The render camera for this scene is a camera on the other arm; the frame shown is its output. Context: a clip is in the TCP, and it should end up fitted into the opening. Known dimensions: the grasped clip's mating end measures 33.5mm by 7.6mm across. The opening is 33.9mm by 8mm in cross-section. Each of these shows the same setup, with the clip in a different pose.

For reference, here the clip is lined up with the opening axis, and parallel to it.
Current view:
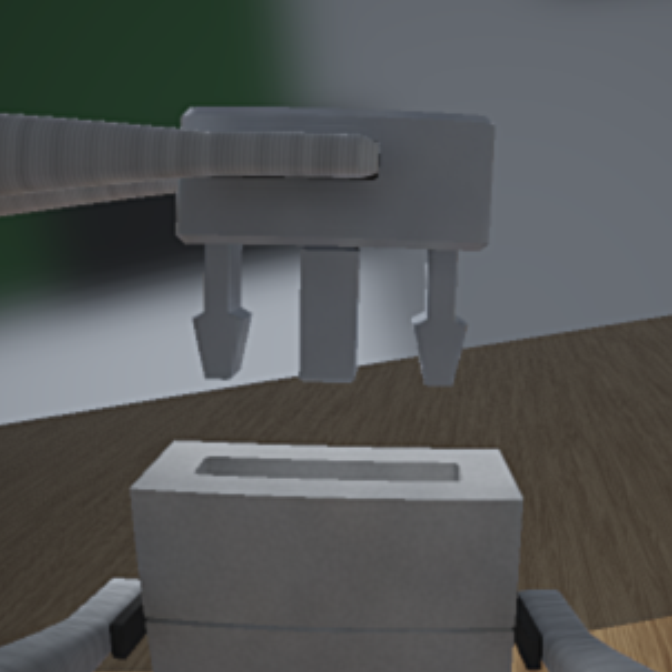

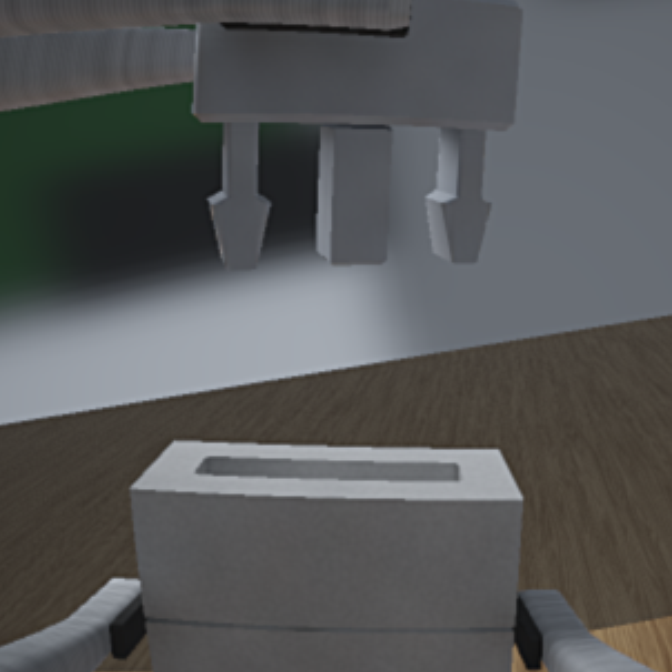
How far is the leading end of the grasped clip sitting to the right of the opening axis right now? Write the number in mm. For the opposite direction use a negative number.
2.3
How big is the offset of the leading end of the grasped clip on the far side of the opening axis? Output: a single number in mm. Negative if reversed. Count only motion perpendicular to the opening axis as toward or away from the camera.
-1.5
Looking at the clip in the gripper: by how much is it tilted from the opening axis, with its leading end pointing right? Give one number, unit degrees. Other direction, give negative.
0.5
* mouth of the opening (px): (328, 469)
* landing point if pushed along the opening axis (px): (346, 473)

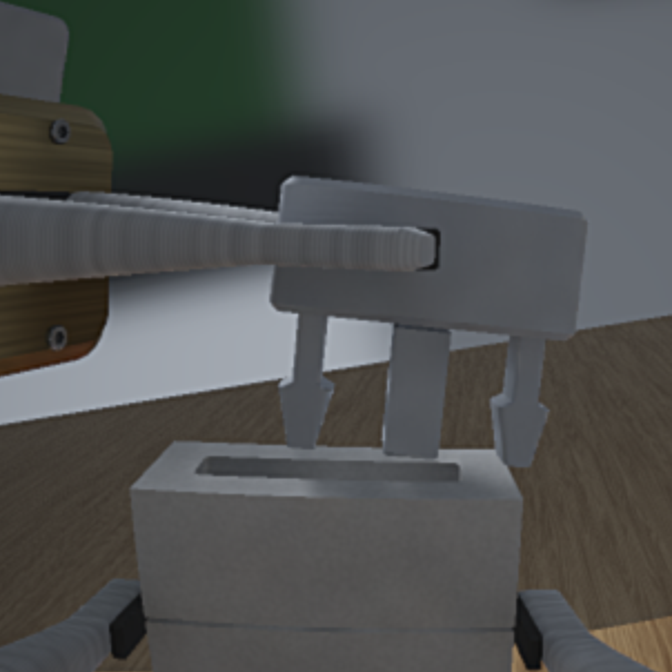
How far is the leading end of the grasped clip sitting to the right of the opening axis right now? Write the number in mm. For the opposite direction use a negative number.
10.1
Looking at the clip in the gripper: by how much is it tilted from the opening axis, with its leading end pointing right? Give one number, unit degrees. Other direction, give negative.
-4.3
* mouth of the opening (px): (328, 469)
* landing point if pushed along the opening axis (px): (408, 471)

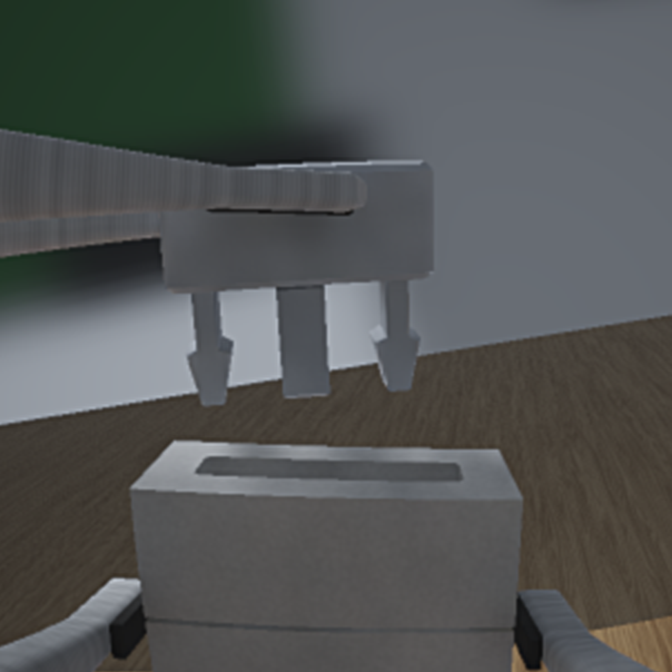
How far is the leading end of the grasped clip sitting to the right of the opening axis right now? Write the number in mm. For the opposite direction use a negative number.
-3.1
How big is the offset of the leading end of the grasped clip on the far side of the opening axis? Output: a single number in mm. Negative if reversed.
16.5
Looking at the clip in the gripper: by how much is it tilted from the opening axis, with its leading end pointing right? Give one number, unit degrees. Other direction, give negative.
3.9
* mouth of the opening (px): (328, 469)
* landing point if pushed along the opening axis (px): (306, 434)
